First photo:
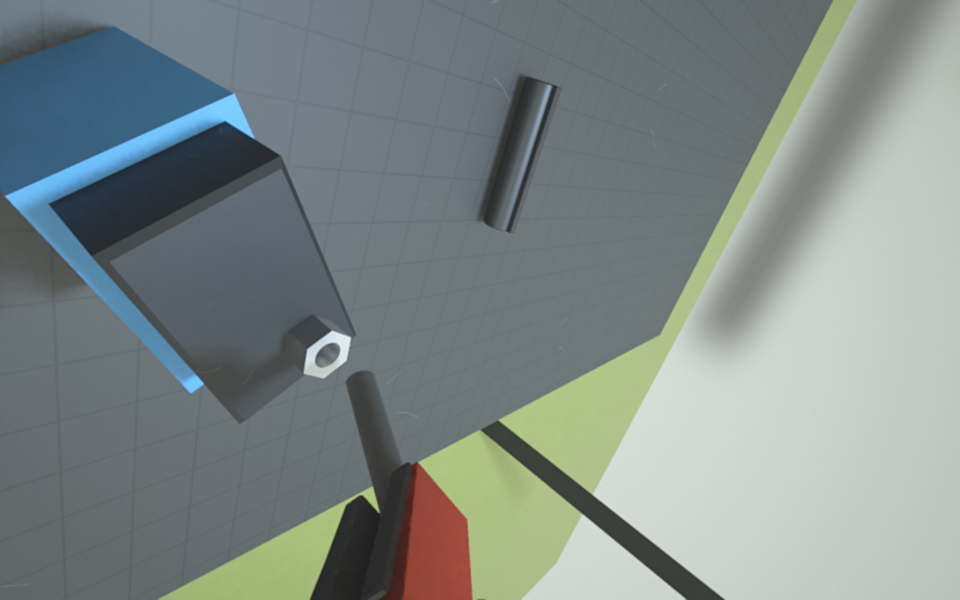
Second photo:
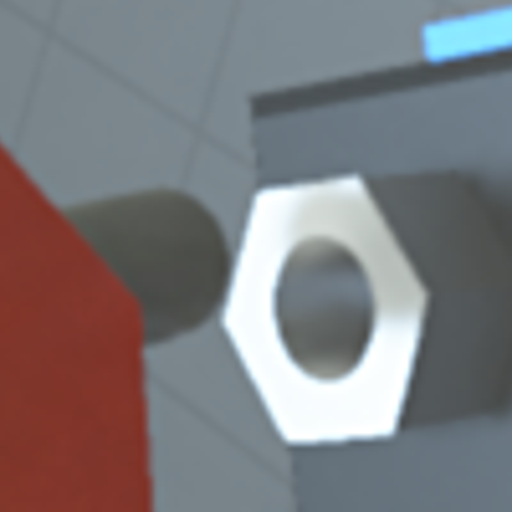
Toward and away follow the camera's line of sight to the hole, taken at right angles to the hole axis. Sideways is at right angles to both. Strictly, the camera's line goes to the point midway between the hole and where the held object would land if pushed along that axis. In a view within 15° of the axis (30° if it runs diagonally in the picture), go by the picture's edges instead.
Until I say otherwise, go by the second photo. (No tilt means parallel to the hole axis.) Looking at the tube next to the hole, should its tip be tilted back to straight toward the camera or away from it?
Its tip should be tilted back toward the camera.
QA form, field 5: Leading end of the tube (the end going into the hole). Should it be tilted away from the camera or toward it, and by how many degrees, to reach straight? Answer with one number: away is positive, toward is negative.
-25°
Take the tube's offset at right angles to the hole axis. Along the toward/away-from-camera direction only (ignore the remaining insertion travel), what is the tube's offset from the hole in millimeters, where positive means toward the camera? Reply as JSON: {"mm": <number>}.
{"mm": -1.9}
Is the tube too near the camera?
No
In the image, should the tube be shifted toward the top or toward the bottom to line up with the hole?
Toward the bottom
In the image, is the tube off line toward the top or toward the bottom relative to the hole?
Toward the top
